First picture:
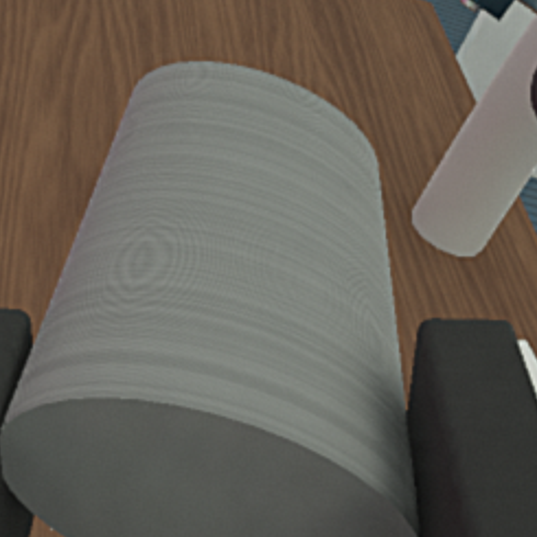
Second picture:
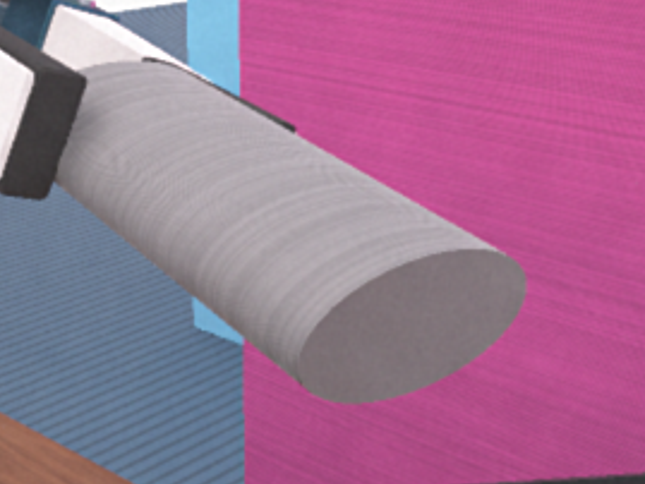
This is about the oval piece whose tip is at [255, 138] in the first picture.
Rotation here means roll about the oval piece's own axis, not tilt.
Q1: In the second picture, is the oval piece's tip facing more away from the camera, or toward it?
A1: toward
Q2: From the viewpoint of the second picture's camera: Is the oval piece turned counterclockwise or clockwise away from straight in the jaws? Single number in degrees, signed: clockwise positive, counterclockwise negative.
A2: -20
